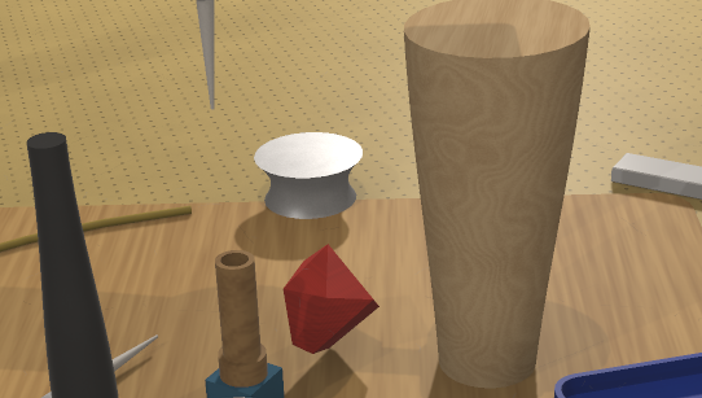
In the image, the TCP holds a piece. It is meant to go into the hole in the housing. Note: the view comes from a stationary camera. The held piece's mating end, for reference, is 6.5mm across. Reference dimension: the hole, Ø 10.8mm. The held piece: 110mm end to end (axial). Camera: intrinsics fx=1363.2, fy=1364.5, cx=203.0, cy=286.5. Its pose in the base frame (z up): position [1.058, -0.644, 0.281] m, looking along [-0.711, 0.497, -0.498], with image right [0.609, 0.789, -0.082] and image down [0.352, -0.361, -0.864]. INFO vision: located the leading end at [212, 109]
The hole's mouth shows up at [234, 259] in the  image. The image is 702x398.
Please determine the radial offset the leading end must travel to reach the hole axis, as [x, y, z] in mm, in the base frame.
[6.6, -0.5, 0.0]

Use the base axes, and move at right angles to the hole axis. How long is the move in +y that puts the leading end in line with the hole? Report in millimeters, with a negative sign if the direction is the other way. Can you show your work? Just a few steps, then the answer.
Move right ≈ 3.5 mm, along [0.59, 0.81, 0.00]
Move away from the camera ≈ -5.6 mm, along [-0.81, 0.59, 0.00]
y: 3.5 × 0.81 + -5.6 × 0.59 = -0.5 mm
Answer: -0.5

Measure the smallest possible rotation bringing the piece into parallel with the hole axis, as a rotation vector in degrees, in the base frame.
[3, 2, 0]

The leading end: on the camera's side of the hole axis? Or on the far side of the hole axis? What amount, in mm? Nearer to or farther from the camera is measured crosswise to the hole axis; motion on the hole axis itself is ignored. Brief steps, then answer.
Leading end at [212, 109], hole at [234, 259]
Gap along the axis ≈ 59.4 mm
Pushed straight in, it lands at [224, 253]
Its miss has a component of 7.1 px away from the camera
Scale that way ≈ 1.26 px/mm
Offset = 7.1 / 1.26 = 5.6 mm
Answer: 5.6 mm to the far side

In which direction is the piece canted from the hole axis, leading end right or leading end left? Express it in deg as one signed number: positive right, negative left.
-1

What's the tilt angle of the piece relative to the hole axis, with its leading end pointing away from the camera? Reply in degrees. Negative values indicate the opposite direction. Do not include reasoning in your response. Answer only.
-3

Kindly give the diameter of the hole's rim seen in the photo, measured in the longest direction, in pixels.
28

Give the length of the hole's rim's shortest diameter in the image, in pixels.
14

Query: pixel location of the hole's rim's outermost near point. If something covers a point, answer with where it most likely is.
[235, 266]

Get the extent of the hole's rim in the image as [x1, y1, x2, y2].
[220, 252, 248, 266]

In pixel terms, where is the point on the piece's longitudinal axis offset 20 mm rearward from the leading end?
[208, 55]

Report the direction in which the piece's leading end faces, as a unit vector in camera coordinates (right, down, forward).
[0.07, 0.89, 0.45]
